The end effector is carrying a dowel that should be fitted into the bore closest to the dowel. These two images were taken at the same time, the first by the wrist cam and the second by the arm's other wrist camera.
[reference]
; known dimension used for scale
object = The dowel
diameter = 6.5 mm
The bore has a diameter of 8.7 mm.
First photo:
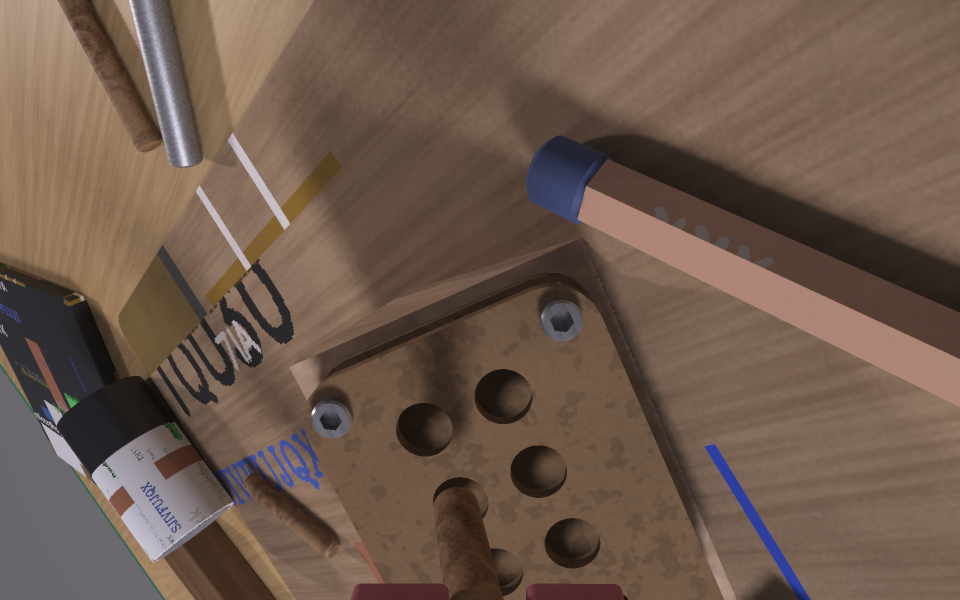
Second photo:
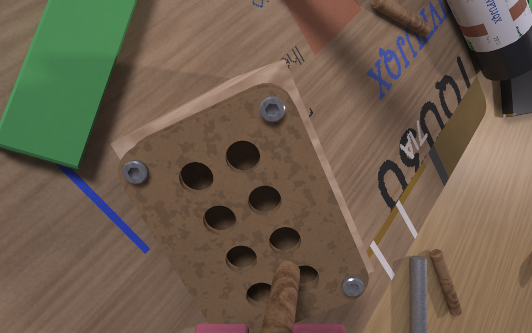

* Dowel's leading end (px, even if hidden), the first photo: (455, 504)
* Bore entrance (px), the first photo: (460, 503)
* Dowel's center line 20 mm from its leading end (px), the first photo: (472, 592)
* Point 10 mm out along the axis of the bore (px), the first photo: (455, 538)
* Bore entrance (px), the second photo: (285, 241)
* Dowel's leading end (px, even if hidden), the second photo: (287, 270)
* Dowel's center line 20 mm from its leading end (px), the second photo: (278, 324)
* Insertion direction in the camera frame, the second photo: [-0.02, -0.32, 0.95]
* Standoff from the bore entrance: 7.6 mm
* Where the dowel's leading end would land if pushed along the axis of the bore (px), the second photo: (285, 253)
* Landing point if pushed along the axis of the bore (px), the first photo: (458, 479)
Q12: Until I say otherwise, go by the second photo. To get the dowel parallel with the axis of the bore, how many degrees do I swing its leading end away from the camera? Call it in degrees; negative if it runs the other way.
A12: -2
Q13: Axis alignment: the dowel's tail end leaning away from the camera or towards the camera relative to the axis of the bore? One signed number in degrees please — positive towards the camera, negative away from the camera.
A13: 2
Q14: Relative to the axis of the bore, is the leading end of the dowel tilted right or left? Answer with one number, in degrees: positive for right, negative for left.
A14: 10
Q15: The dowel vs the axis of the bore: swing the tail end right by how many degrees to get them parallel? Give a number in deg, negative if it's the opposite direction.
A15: 10
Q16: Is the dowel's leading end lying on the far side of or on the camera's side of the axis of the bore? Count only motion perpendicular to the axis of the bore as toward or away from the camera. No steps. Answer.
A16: Far side
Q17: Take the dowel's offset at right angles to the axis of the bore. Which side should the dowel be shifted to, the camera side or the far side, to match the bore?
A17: The camera side, 3.9 mm.
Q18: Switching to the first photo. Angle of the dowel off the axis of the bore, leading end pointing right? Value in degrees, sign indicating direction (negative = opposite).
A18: -10
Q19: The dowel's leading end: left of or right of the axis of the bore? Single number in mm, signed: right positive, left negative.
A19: -0.8
